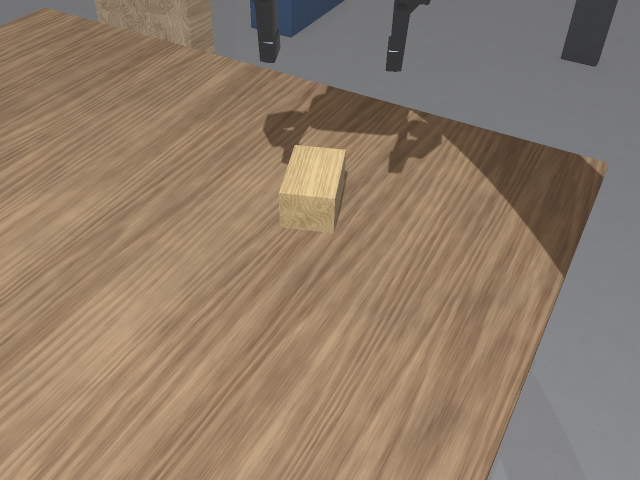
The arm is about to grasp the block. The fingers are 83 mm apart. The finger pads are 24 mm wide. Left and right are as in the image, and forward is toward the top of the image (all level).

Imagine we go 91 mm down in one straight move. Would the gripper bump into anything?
No
